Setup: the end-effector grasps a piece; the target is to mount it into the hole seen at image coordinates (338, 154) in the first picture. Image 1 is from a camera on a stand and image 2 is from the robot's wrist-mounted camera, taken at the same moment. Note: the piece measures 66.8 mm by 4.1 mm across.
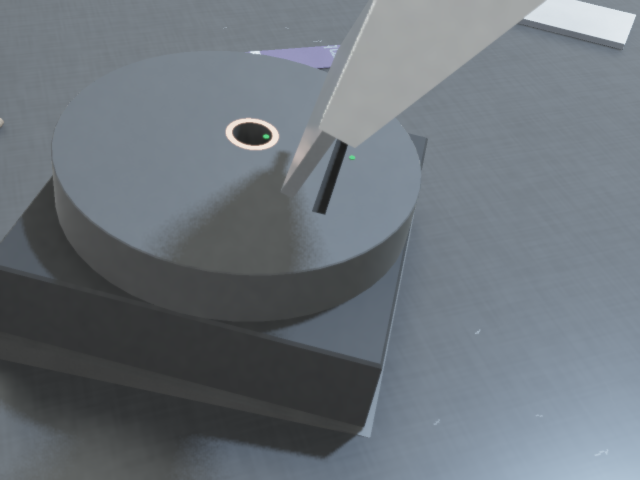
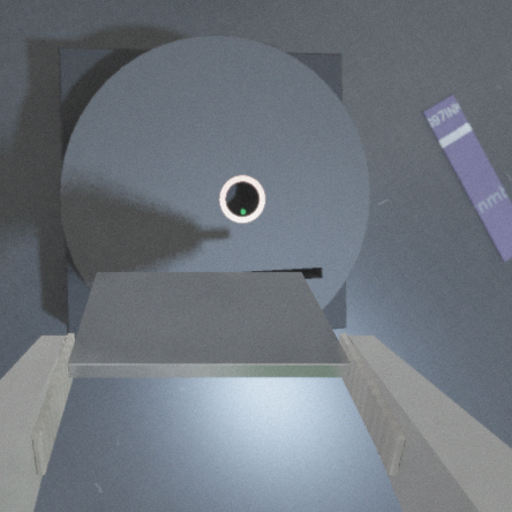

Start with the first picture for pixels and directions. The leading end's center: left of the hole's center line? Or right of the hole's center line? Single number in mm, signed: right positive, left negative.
-9.1
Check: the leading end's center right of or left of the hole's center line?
left
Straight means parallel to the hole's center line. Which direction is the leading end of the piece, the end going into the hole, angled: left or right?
left
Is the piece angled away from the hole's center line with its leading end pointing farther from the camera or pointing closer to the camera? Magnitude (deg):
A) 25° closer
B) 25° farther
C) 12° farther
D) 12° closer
C
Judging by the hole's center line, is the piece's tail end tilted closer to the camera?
yes
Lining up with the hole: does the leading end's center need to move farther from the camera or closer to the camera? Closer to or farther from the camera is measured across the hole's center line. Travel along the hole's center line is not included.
farther
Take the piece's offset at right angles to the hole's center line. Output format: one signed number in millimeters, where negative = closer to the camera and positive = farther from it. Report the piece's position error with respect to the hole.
-24.1
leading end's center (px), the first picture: (316, 119)
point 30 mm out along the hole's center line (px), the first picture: (352, 81)
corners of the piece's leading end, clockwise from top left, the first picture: (336, 51), (347, 57), (292, 198), (279, 192)
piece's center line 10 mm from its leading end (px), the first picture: (330, 98)
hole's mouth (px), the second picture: (244, 277)
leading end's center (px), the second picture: (199, 277)
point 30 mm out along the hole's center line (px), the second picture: (272, 293)
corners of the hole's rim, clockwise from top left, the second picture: (161, 276), (322, 267), (322, 278), (161, 288)
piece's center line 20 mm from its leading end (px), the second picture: (202, 312)
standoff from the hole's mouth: 29.1 mm
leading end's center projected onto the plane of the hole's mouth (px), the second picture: (182, 263)
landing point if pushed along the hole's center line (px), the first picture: (304, 192)
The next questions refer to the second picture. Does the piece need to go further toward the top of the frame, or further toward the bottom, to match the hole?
Further toward the bottom
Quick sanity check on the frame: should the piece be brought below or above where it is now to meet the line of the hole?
Below
